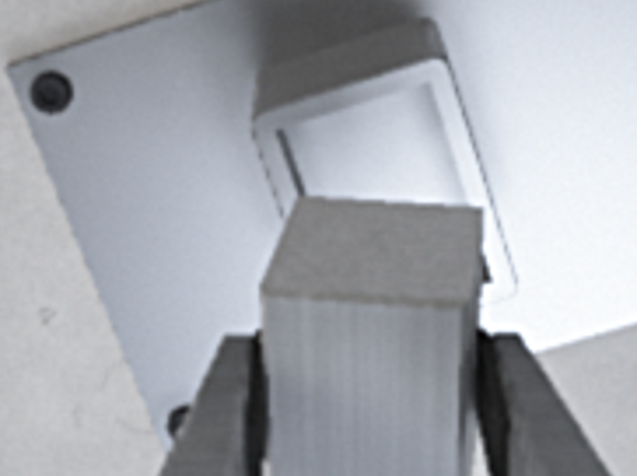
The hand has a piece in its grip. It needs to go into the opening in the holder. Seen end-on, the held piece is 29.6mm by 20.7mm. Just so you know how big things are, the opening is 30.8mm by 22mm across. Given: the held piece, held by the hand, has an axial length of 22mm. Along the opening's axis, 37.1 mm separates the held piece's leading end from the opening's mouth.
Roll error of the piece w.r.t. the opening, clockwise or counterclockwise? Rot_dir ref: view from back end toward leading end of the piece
Clockwise

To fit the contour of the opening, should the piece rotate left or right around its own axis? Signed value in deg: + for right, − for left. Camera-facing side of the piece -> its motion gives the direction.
-17.7

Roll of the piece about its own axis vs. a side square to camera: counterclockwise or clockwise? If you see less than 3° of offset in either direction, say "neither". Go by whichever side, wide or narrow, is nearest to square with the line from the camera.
Counterclockwise

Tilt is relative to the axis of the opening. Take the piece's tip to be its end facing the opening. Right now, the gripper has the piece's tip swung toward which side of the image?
Right

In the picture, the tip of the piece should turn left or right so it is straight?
left

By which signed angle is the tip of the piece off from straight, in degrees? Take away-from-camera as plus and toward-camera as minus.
-5.0°

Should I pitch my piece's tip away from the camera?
Yes.

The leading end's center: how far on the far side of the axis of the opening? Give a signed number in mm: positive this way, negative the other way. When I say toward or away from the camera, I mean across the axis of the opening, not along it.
-1.3

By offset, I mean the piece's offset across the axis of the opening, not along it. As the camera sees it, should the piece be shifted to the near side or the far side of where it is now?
the far side
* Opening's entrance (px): (386, 208)
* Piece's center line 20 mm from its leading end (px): (365, 412)
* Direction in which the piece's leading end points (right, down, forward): [0.17, -0.43, 0.88]
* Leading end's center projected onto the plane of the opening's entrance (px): (379, 200)
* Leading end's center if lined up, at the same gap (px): (399, 322)
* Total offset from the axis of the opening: 1.5 mm
